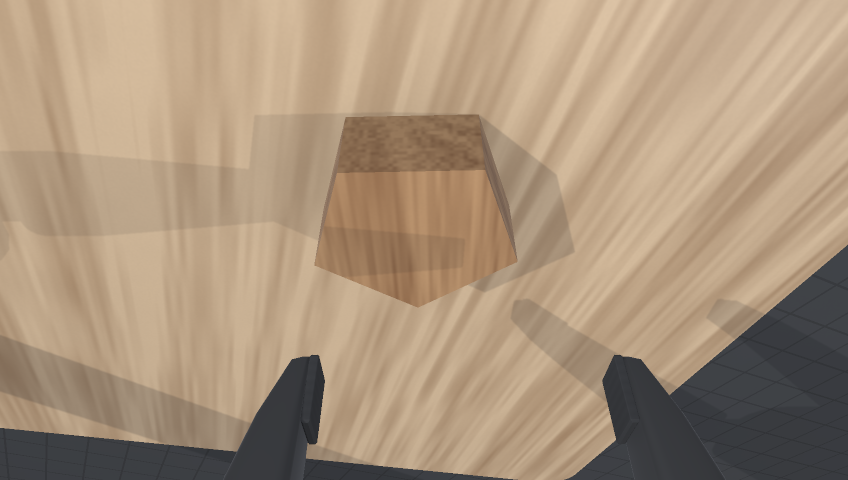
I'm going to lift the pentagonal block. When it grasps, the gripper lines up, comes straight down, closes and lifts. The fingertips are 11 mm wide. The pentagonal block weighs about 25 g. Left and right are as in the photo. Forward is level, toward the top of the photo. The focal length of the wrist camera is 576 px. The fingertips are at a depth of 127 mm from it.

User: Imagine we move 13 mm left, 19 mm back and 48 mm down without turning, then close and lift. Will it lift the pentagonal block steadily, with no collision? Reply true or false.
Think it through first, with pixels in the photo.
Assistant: Open fingertips: (305, 261) and (514, 261)
Their height above the table: 8 mm
Way in: clear.
The fingers overlap it by 14 mm from their tips.
They meet a corner or a slope.
That's too steep for friction to hold.
Answer: false

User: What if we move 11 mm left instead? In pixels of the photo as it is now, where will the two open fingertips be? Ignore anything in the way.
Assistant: (272, 366) and (558, 366)

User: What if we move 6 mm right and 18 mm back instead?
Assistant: (358, 406) and (615, 405)

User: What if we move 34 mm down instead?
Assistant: (337, 252) and (578, 252)

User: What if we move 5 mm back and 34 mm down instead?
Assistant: (339, 265) and (574, 265)

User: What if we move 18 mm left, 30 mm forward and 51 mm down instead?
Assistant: (258, 118) and (517, 119)

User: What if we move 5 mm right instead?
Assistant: (346, 366) and (631, 367)
